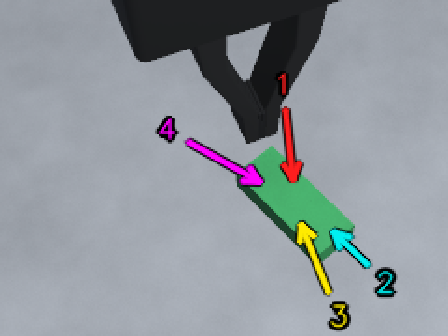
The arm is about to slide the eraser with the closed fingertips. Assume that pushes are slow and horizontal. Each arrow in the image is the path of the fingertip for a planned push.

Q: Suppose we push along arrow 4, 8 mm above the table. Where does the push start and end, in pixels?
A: From (189, 142) to (259, 181)

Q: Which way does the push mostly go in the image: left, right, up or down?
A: right

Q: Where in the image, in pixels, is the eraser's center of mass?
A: (294, 205)

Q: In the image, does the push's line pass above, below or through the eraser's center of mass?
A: Through it

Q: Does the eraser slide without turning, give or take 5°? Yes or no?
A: Yes
